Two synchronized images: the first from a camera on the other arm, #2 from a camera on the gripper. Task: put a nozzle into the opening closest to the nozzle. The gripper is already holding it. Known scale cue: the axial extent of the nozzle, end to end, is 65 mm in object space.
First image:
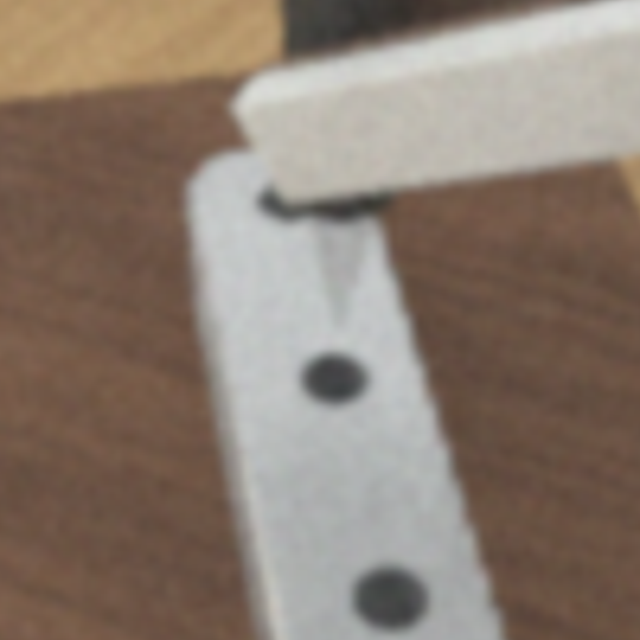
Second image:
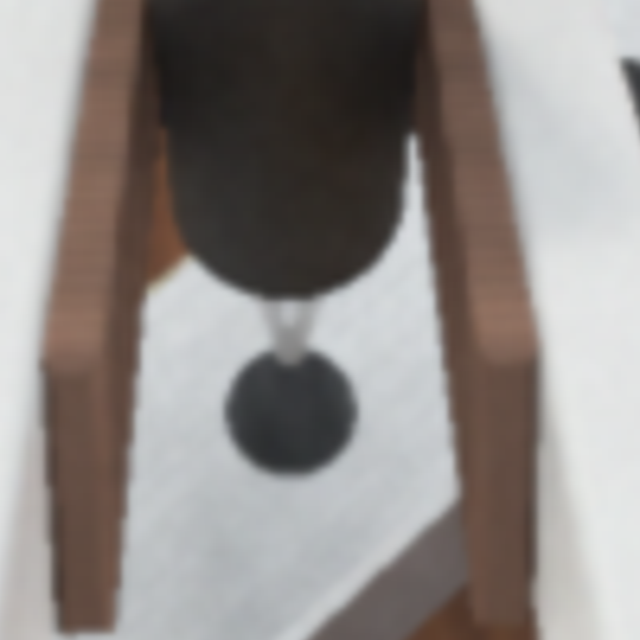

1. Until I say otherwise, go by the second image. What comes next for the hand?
It's lined up and straight, so guide it straight in.
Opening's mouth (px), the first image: [334, 378]
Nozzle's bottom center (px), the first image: [337, 323]
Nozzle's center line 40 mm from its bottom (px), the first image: [344, 65]
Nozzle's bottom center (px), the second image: [290, 352]
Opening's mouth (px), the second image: [291, 410]
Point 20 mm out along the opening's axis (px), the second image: [289, 286]
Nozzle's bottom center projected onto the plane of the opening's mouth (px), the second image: [291, 414]
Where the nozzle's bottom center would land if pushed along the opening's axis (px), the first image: [336, 379]

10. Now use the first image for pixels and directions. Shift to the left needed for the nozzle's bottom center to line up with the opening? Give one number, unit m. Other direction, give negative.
0.0002
